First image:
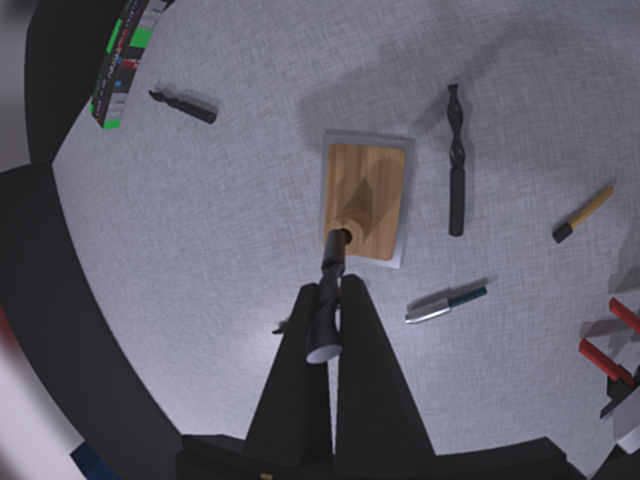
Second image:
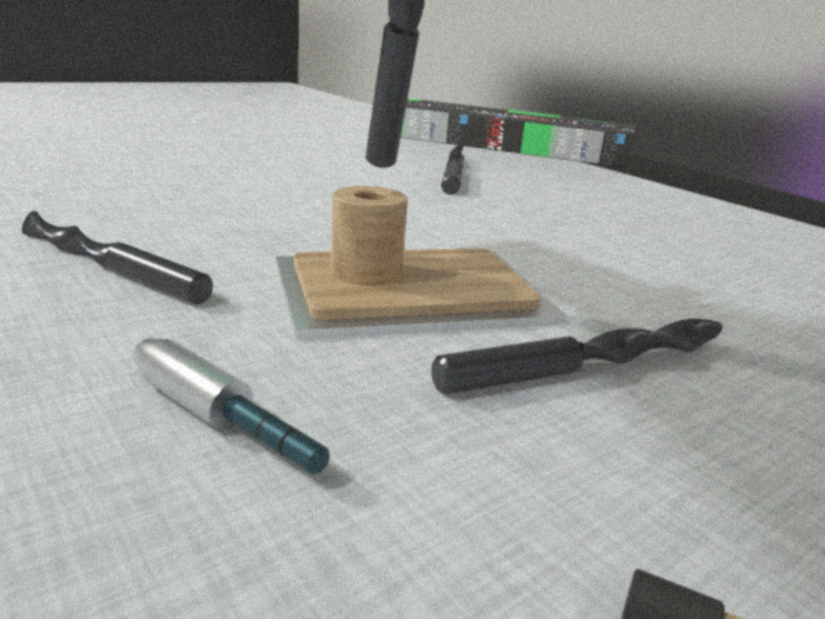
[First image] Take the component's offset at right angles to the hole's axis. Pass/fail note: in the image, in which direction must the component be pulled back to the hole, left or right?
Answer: Right
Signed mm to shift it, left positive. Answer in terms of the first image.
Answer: -1.4 mm
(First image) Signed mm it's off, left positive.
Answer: 1.4 mm
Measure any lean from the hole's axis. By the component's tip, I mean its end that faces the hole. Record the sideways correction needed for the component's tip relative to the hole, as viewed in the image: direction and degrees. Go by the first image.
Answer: Right, 16°
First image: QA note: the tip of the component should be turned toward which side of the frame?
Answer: Right
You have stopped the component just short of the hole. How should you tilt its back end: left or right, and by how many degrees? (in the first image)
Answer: Left, 16°
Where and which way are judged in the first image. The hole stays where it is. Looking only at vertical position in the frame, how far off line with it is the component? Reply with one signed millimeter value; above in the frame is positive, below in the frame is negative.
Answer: +3.2 mm
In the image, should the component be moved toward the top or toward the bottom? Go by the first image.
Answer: Bottom
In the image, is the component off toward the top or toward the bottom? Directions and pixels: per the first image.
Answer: Top
